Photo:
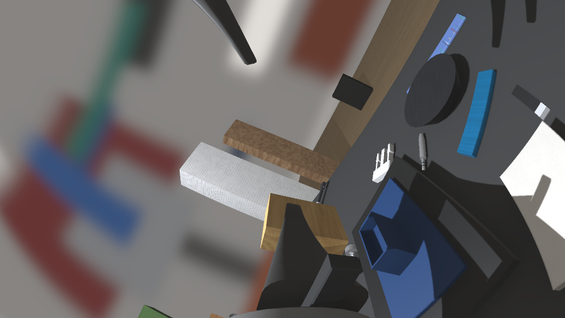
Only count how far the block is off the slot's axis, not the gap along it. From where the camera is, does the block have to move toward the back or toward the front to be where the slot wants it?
back
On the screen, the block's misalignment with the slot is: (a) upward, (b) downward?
(b) downward
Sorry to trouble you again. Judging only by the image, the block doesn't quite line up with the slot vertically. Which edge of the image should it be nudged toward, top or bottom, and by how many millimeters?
Top, 4.0 mm
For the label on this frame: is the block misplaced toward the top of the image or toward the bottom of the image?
Bottom
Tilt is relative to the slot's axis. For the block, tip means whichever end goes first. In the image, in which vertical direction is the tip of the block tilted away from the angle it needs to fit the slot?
Up
